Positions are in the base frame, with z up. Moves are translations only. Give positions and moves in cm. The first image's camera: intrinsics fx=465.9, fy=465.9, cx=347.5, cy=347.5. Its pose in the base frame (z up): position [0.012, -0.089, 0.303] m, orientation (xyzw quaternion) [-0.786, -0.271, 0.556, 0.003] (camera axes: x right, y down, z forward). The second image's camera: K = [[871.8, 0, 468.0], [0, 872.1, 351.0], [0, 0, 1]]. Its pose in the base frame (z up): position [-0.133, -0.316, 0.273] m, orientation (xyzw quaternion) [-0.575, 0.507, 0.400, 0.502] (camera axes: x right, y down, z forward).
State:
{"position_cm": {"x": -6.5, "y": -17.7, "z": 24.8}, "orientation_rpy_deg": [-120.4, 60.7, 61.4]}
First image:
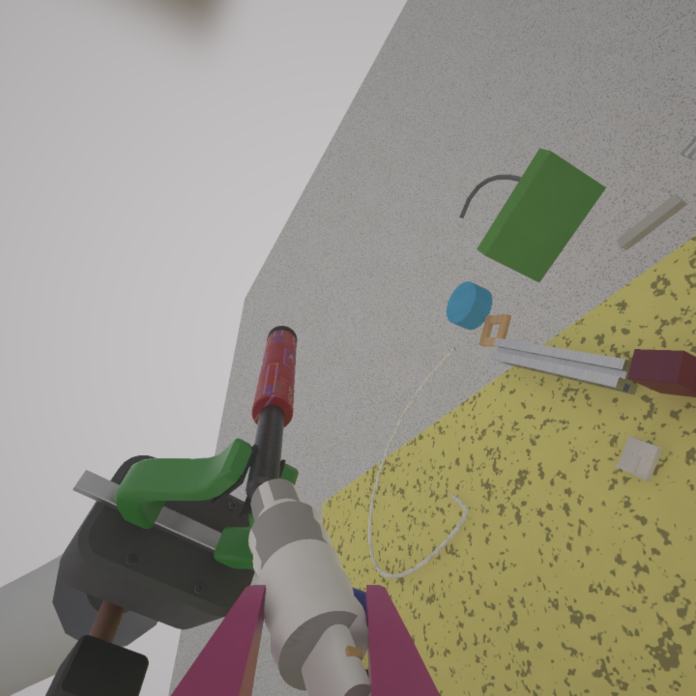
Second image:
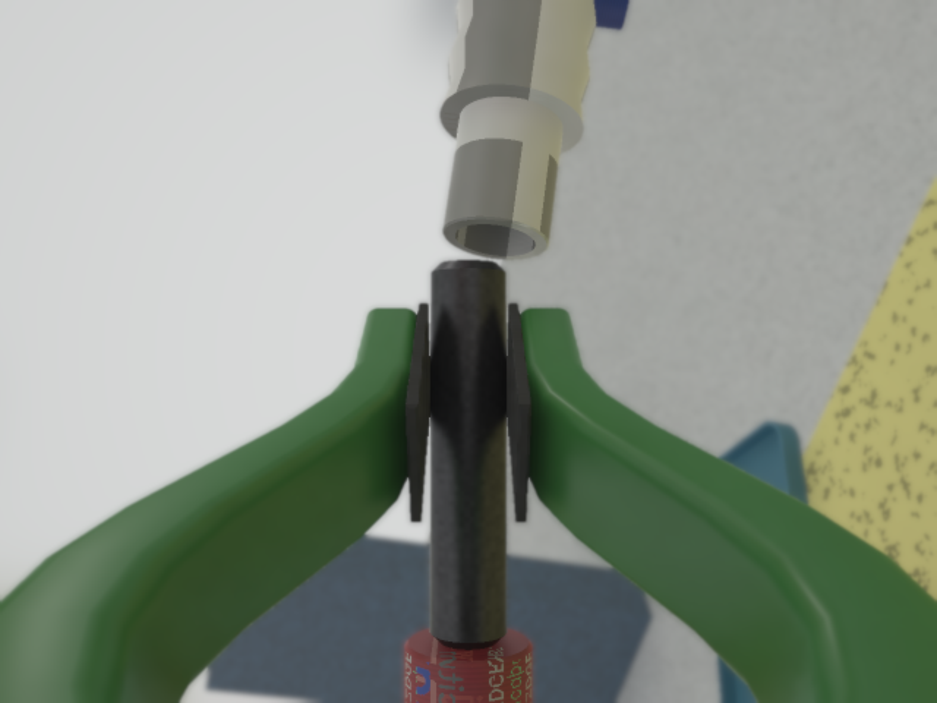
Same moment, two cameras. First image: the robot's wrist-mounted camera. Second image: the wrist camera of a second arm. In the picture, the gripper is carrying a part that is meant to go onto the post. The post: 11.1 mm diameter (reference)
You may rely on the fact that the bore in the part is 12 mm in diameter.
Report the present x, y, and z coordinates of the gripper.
{"x": -6.5, "y": -17.7, "z": 24.8}
